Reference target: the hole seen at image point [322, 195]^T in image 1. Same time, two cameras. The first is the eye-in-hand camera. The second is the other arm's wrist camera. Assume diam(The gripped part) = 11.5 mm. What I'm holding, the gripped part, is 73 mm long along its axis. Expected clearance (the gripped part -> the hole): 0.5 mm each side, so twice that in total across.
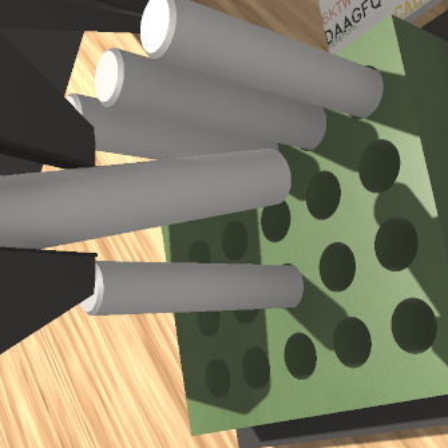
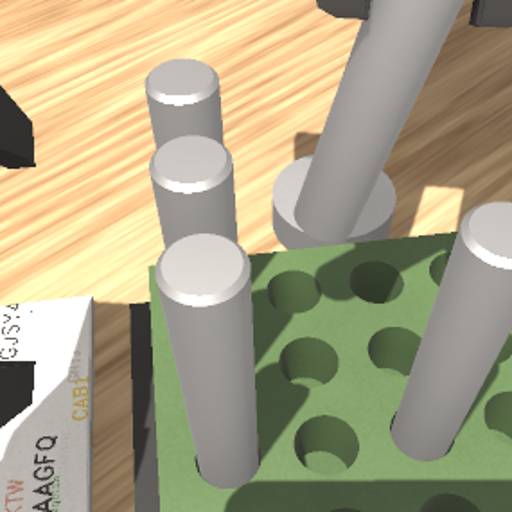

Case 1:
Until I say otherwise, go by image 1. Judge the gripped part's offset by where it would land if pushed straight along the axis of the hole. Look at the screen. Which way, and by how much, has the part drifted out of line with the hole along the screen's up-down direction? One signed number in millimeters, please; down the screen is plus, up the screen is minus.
-2.6 mm
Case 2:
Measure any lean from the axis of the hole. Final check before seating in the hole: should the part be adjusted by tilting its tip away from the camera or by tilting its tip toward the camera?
It should be adjusted by tilting its tip 2.9° toward the camera.
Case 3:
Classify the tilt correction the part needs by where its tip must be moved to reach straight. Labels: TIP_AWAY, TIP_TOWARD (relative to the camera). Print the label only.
TIP_TOWARD
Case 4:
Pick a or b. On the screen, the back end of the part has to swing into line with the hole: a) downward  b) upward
b
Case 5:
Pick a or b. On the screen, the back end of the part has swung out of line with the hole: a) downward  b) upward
a
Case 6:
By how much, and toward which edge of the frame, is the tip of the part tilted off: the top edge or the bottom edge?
12.7° toward the top edge
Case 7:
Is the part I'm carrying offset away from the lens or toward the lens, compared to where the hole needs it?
It's offset toward the lens.
